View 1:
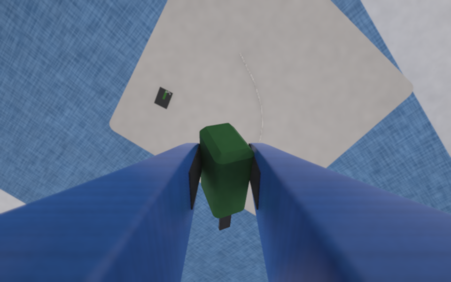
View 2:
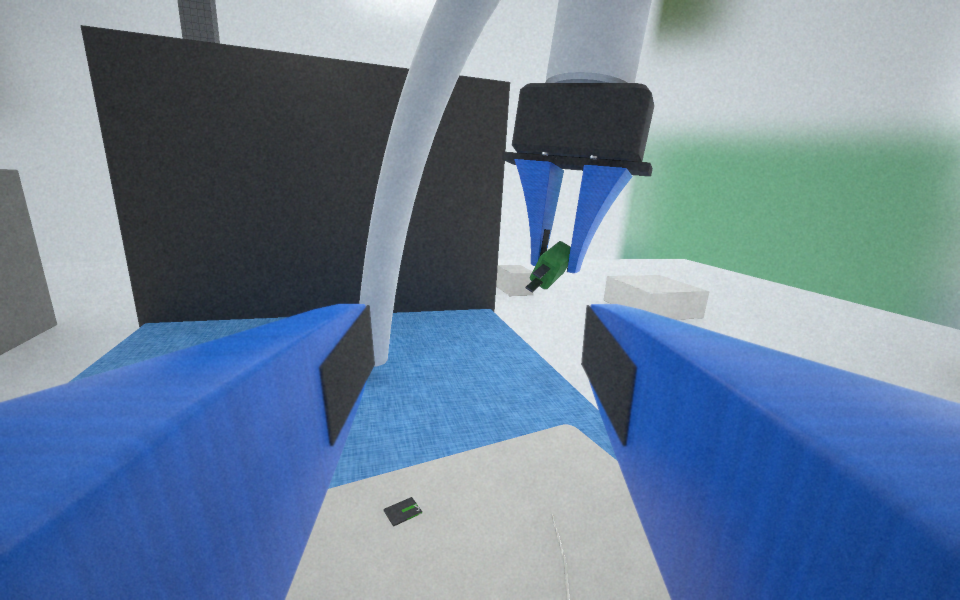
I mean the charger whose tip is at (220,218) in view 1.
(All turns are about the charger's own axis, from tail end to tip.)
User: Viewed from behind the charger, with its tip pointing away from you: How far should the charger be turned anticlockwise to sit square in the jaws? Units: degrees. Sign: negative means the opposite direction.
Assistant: -22
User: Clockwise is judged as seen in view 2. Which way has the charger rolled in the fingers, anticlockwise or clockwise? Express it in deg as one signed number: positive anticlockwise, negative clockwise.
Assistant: -22
